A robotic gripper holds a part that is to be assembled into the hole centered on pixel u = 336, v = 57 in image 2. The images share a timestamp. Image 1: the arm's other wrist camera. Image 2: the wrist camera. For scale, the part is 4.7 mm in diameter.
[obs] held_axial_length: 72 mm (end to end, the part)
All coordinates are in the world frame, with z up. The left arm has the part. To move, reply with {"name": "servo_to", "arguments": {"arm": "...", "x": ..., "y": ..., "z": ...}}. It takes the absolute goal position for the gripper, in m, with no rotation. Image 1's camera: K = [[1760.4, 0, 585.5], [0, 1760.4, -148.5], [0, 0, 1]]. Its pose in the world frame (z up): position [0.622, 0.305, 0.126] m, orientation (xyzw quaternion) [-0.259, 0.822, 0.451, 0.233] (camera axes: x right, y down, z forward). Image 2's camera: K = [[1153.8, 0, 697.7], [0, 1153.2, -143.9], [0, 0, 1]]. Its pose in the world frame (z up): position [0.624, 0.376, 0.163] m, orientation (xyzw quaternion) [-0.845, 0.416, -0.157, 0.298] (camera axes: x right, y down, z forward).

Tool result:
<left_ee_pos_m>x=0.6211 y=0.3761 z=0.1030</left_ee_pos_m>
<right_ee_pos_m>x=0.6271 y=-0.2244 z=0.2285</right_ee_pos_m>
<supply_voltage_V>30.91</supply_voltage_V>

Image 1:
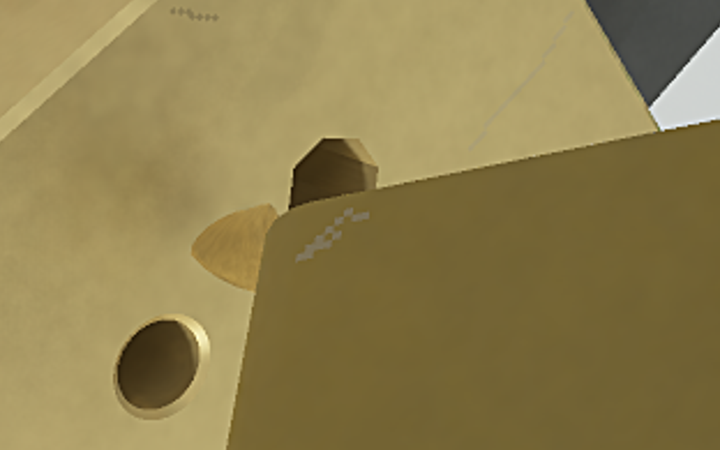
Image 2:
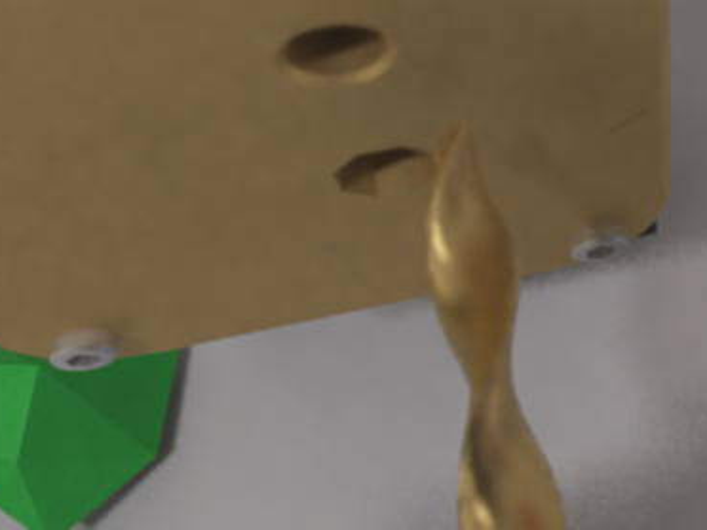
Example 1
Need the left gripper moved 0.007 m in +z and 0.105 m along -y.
{"name": "servo_to", "arguments": {"arm": "left", "x": 0.6211, "y": 0.2711, "z": 0.1100}}
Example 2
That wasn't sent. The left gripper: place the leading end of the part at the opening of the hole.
{"name": "servo_to", "arguments": {"arm": "left", "x": 0.6193, "y": 0.3814, "z": 0.1095}}
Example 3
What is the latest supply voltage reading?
30.91 V
